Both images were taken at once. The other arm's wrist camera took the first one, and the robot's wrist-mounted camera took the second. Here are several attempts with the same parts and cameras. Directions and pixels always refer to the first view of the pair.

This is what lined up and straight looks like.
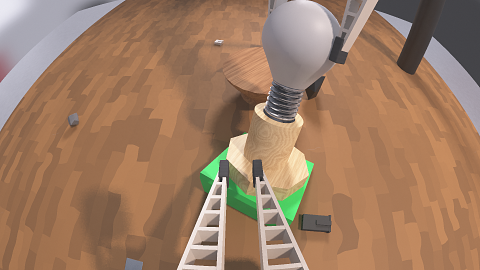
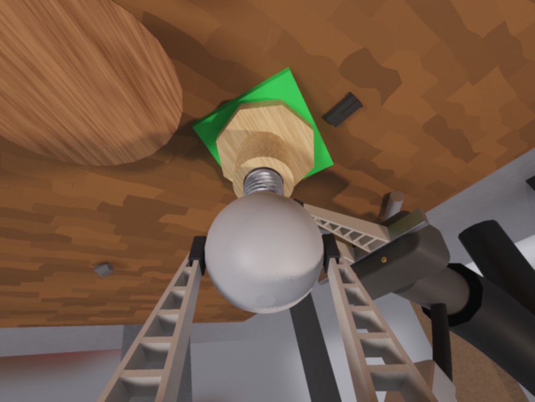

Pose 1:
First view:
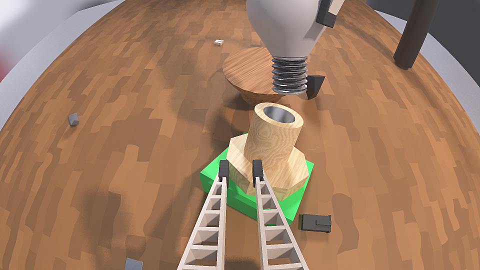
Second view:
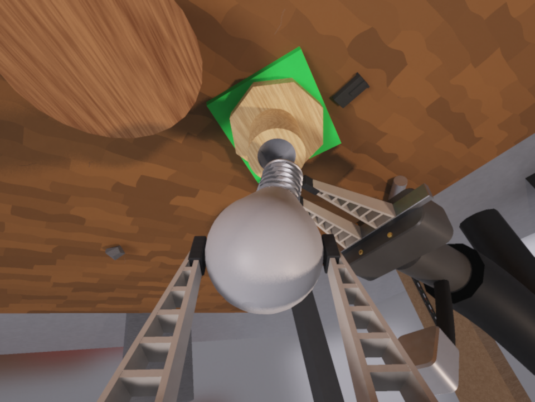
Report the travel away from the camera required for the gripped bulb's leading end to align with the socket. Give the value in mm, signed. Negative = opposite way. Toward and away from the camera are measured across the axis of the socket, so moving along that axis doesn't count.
3
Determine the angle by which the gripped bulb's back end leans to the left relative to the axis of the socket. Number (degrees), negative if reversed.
16
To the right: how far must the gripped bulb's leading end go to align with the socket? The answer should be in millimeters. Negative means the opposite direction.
-2
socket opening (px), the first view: x=279, y=114

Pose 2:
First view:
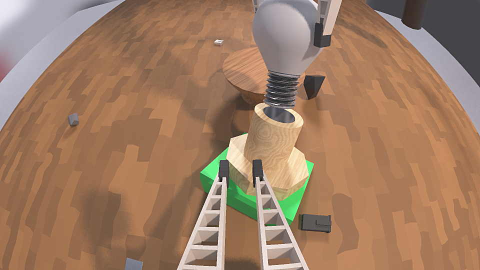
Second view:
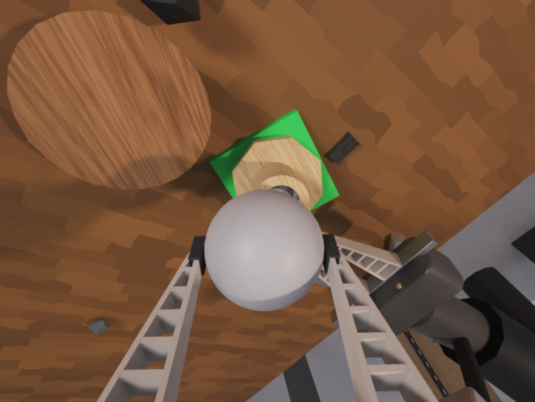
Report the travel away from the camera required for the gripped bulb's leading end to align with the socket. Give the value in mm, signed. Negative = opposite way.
-3
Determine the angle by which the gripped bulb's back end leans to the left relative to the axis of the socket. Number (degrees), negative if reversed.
8
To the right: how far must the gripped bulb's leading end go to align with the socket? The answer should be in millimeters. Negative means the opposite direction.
2
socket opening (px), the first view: x=279, y=114

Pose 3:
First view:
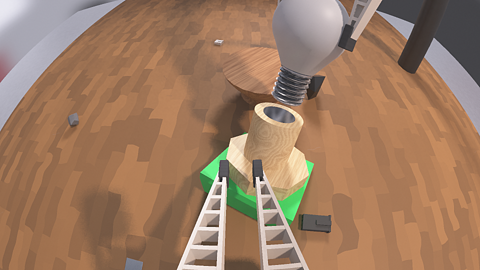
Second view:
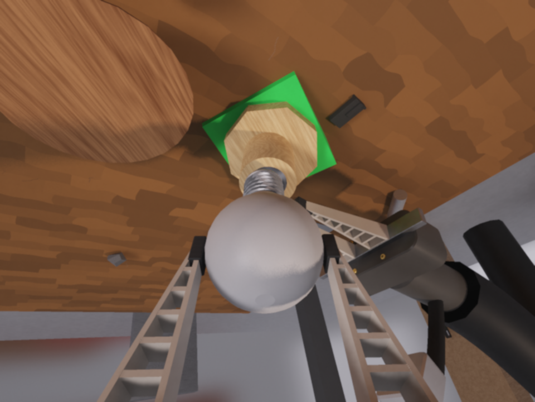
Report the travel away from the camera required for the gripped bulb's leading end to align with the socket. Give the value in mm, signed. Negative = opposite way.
-6
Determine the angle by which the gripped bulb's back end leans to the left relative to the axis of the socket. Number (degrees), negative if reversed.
-2
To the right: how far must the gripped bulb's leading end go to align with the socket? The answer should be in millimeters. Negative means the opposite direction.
-2
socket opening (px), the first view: x=279, y=114

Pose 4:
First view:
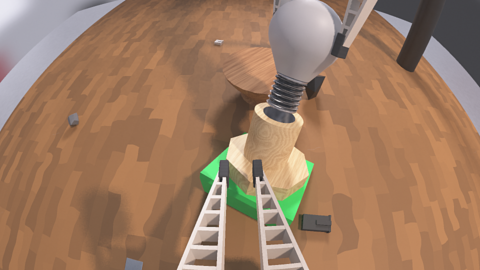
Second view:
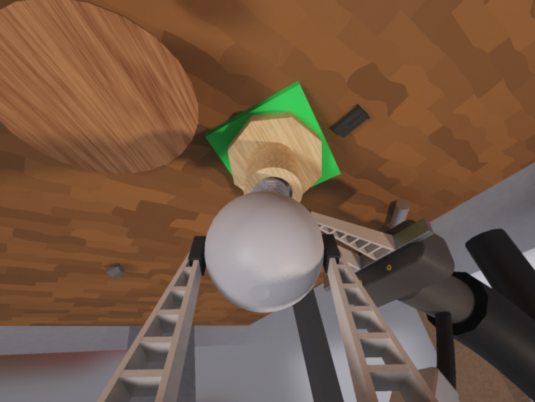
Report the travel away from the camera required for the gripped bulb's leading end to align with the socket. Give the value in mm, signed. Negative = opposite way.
-3
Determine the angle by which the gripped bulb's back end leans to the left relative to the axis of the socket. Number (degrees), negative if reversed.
-2
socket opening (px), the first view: x=279, y=114
